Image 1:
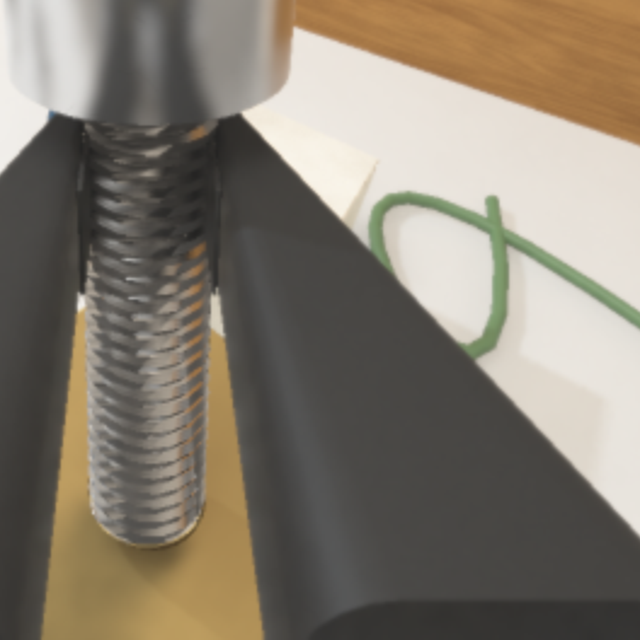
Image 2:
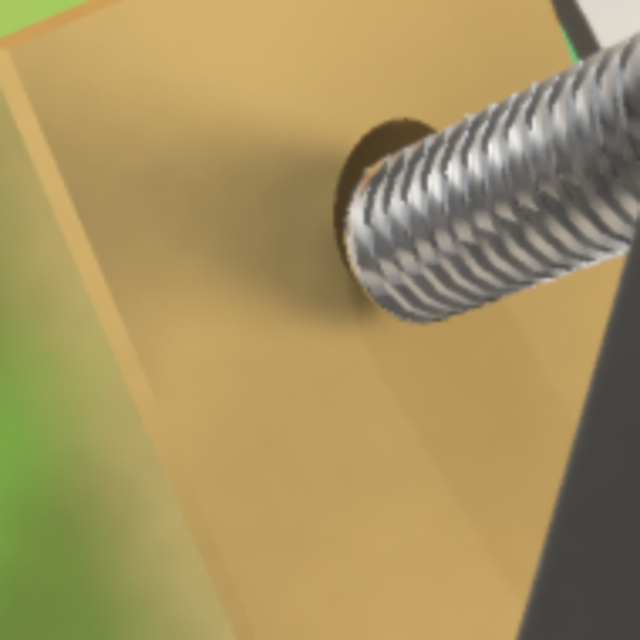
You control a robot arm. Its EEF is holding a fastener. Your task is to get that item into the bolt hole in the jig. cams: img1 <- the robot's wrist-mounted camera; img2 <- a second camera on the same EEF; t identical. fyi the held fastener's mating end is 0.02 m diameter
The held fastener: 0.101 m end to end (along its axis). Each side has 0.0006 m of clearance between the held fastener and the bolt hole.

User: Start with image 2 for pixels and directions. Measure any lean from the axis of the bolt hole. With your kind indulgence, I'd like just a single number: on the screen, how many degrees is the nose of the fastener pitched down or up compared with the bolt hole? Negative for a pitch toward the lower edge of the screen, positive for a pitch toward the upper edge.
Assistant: -13°
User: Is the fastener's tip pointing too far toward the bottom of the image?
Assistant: Yes
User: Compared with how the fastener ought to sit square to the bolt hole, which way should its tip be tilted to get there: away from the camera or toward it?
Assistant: Toward it
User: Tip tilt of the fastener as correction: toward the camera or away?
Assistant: As correction, the tip should be tilted 5° toward the camera.
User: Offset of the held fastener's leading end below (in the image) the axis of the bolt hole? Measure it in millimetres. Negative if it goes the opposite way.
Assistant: 3.4
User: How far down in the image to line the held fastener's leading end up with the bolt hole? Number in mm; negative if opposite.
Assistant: -3.4
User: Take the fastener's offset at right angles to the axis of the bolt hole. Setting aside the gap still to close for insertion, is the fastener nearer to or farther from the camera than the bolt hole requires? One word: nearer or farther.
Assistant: nearer
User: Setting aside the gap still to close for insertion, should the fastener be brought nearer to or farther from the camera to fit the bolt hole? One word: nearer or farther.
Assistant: farther
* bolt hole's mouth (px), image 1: (147, 489)
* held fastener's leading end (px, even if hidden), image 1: (147, 499)
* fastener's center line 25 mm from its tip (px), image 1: (147, 386)
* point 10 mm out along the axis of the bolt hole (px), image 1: (157, 456)
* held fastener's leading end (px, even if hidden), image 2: (413, 238)
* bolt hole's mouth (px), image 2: (404, 208)
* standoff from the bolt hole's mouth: 3.6 mm
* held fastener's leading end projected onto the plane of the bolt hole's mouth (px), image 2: (391, 240)
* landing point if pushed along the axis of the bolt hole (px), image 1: (143, 511)
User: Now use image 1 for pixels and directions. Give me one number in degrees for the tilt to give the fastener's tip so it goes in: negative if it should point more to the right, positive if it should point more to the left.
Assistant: +12°
